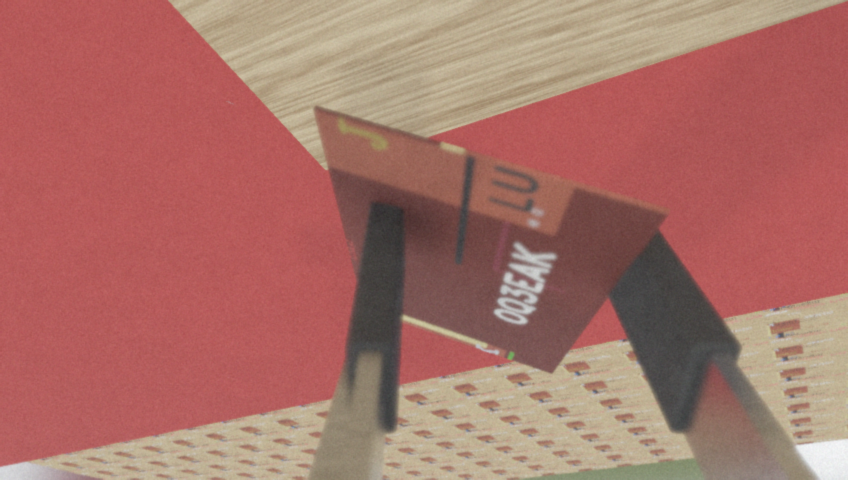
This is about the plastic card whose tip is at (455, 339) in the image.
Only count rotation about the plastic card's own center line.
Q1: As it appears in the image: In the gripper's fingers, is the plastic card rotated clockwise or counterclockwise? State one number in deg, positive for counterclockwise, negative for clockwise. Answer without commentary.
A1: -20

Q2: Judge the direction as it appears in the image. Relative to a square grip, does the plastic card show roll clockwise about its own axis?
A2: yes

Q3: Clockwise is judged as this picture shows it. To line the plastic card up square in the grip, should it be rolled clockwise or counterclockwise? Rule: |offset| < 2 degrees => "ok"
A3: counterclockwise
